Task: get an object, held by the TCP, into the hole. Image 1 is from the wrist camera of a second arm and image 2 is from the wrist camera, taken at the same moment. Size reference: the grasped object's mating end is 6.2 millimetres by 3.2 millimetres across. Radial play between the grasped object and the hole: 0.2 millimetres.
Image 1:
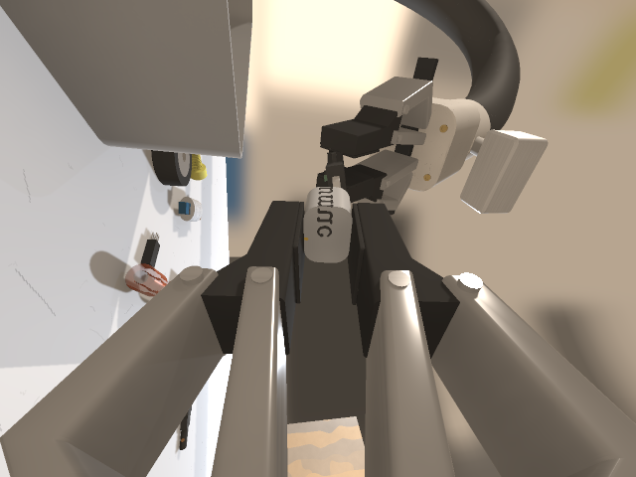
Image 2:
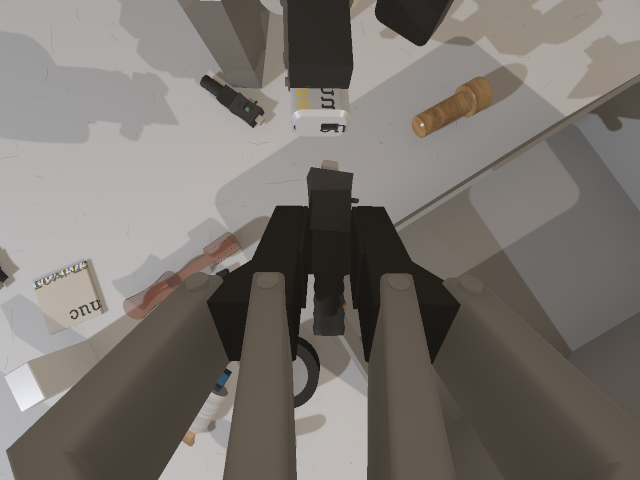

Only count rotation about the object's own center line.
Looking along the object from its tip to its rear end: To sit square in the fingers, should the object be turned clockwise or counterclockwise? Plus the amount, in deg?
Clockwise, 15°
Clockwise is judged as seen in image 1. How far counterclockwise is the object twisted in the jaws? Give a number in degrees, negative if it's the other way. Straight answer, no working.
15
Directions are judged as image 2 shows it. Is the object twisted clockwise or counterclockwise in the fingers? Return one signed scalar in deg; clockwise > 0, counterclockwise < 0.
15
